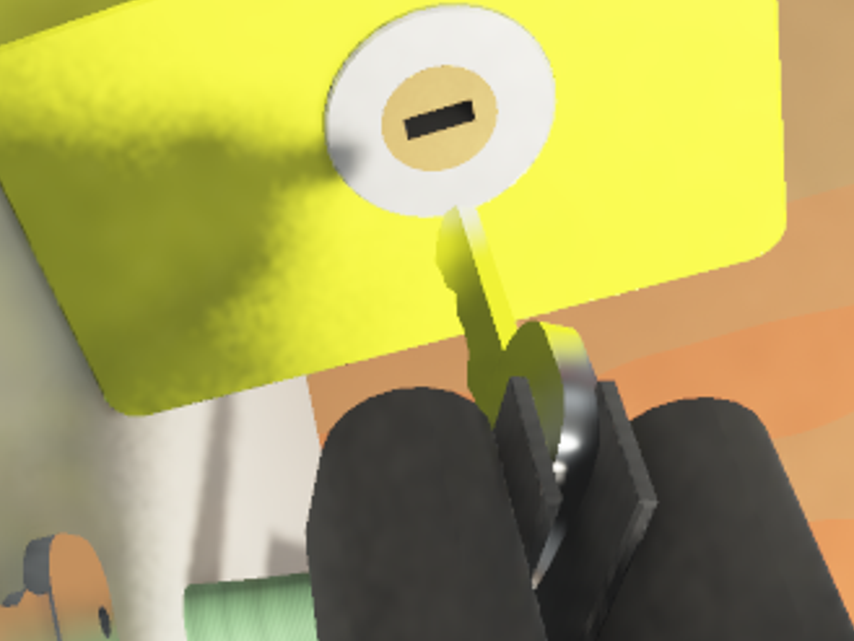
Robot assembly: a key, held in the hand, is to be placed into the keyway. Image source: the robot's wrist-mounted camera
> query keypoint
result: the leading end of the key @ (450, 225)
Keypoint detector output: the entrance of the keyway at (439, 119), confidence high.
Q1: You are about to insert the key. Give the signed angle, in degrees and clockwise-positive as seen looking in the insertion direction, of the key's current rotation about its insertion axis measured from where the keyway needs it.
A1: -58°

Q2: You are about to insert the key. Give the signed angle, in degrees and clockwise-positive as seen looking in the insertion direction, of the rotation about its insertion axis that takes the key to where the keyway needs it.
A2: +58°

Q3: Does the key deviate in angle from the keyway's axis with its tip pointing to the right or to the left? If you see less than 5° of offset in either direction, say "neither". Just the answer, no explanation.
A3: neither

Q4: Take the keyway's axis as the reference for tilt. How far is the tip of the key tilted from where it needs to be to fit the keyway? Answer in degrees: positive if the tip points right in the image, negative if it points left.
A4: -3°

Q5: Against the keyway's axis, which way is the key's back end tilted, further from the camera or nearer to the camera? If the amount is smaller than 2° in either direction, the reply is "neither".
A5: nearer

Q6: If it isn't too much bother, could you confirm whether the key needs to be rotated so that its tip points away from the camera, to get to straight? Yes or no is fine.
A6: No

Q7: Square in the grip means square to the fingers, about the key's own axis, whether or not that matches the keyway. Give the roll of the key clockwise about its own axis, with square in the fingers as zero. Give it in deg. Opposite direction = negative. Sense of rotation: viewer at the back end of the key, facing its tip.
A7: 9
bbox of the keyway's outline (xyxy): [402, 98, 475, 140]
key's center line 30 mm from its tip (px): (495, 372)
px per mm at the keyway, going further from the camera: 7.8
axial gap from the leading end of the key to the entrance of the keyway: 19.3 mm
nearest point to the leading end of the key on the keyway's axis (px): (456, 214)
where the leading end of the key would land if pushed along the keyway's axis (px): (433, 129)
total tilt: 8°
